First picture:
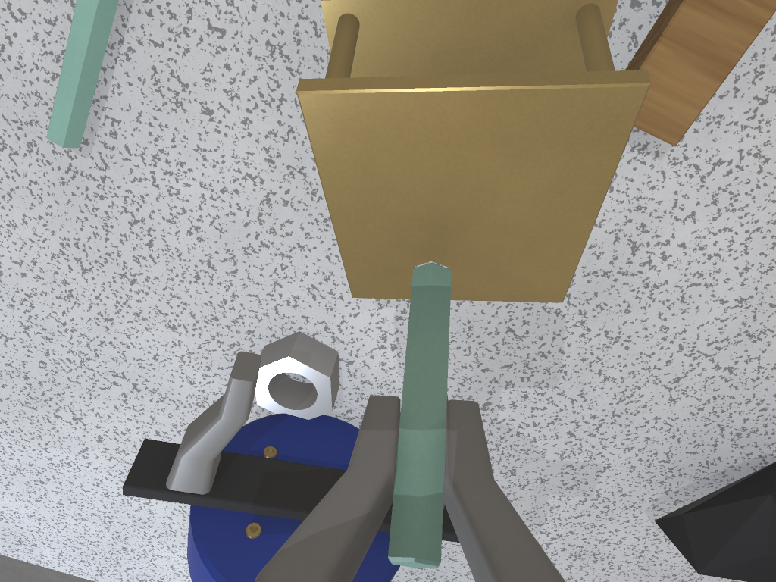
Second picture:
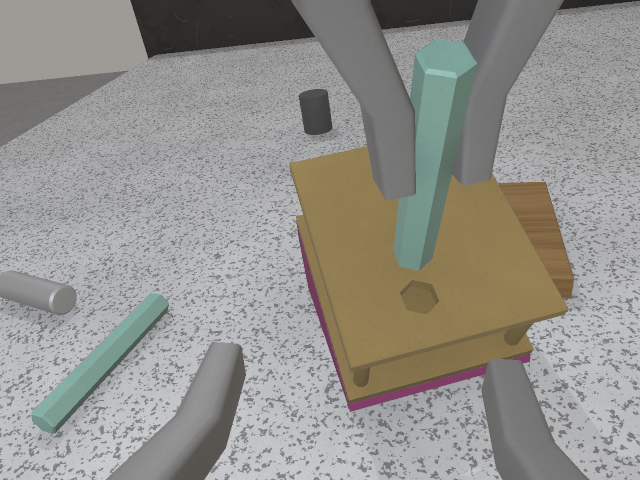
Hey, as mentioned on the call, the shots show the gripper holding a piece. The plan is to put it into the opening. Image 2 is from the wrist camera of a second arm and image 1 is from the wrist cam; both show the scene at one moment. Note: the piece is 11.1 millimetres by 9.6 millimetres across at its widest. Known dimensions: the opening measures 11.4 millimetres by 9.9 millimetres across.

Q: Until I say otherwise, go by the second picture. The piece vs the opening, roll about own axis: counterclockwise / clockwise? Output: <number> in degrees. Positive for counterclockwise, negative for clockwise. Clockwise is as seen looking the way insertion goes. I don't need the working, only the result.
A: -2

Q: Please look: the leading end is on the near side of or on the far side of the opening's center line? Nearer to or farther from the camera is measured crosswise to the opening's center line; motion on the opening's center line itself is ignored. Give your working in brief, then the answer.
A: The second picture: leading end at [412, 255], opening at [419, 296]
The first picture: leading end at [432, 273], opening at [431, 273]
Let g be the gap along the axis, d the offset away from the second picture's camera, and s the offset to the right in the second picture
s ≈ -4.7 mm
In the second picture it looks 10.6 mm out along the axis: 0.46 g + 0.89 d + 0.03 s = 10.6
In the first picture it looks 0.1 mm out along the axis: 0.83 g - 0.49 d + 0.29 s = 0.1
Solving: g = 6.8 mm, d = 8.5 mm
Answer: Far side

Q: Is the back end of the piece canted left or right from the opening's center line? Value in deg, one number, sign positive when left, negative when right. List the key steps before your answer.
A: Leading end at [412, 255]
50 mm back along its center line: [434, 125]
If it were straight, that would be at [441, 129]
The difference has a component of 7.3 px left
At about 4.99 px/mm, that's 7.3 / 4.99 = 1.5 mm
Its back end leans asin(1.5 / 50) = 2° that way, so its leading end points right
Answer: +2

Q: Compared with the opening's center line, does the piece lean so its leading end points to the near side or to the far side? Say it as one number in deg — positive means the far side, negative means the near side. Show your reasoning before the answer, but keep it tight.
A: Leading end at [412, 255]
50 mm back along its center line: [434, 125]
If it were straight, that would be at [441, 129]
The difference has a component of 2.6 px to the far side
At about 3.59 px/mm, that's 2.6 / 3.59 = 0.7 mm
Its back end leans asin(0.7 / 50) = 1° that way, so its leading end points to the near side
Answer: -1
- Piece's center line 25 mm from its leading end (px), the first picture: [426, 361]
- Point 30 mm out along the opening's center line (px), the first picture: [427, 372]
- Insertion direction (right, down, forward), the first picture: [0.08, -0.85, 0.52]
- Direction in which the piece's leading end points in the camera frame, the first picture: [0.10, -0.83, 0.54]
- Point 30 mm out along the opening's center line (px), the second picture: [435, 240]
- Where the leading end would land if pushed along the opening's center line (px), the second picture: [409, 267]
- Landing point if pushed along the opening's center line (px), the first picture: [433, 252]

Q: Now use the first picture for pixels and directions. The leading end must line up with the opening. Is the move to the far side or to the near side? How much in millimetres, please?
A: Far side, 9.8 mm

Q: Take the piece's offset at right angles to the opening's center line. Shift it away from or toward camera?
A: Away

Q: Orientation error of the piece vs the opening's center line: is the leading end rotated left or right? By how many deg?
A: Right, 1°
